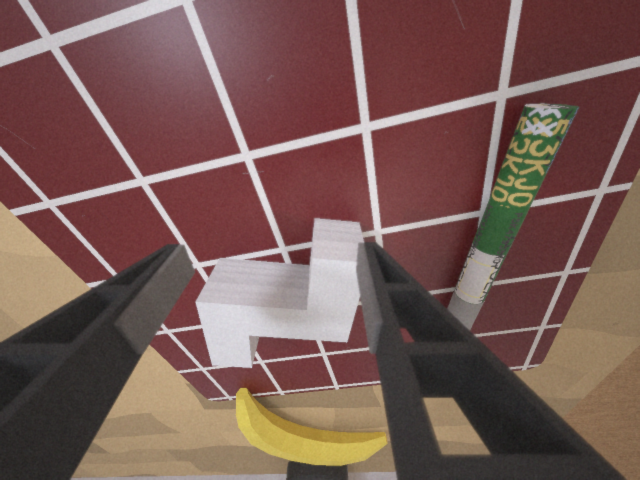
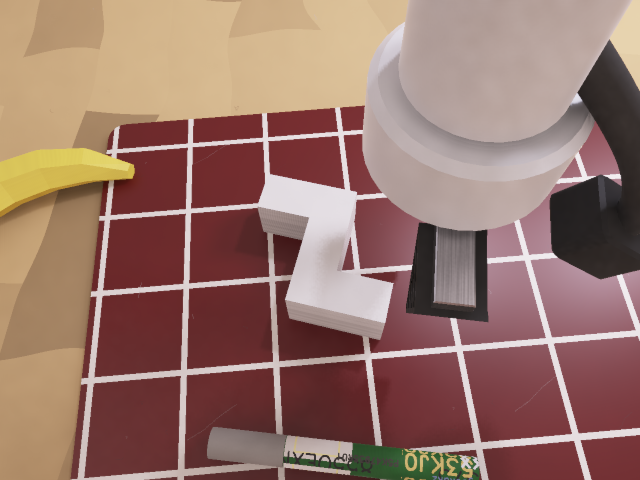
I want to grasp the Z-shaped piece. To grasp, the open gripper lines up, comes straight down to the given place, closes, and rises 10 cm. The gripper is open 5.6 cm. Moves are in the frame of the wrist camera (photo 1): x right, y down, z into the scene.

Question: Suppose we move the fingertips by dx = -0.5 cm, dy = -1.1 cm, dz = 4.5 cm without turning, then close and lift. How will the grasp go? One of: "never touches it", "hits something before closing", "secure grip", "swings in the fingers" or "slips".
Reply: hits something before closing

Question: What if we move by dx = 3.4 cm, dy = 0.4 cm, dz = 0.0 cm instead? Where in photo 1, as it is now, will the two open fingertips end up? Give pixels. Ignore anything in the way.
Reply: (290, 270) and (457, 268)

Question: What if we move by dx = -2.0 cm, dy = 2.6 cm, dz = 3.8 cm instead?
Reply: (190, 306) and (304, 305)
